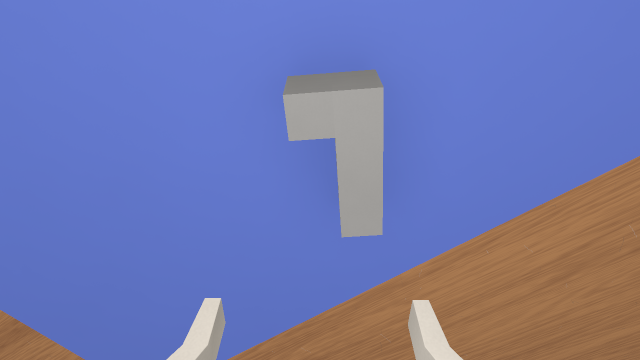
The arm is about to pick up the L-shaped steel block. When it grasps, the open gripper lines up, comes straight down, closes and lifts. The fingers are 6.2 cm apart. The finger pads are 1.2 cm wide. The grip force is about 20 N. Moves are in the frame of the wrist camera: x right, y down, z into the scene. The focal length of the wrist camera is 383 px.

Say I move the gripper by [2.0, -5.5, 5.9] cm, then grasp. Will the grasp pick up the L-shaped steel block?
Yes.

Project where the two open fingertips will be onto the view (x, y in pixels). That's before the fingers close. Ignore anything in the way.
[294, 156] and [421, 157]

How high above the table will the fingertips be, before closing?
2.1 cm

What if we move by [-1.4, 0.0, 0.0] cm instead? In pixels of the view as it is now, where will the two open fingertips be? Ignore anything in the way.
[180, 311] and [367, 312]

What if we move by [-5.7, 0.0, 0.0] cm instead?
[50, 311] and [237, 312]

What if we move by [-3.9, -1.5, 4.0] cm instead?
[157, 244] and [299, 245]

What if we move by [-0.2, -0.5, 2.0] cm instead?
[231, 281] and [393, 282]

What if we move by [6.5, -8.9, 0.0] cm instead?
[419, 43] and [605, 45]

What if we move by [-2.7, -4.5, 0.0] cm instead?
[143, 174] and [330, 176]
